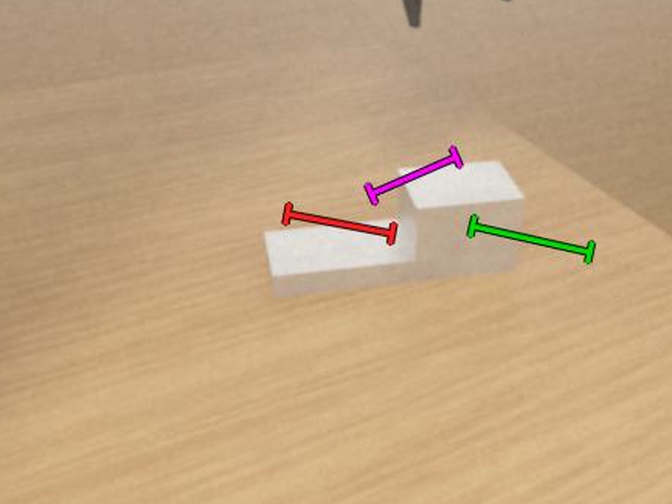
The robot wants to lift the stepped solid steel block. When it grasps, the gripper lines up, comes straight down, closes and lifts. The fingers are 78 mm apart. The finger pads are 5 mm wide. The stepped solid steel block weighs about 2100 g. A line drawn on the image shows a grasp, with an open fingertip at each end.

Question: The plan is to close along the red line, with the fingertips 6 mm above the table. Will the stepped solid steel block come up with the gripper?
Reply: No
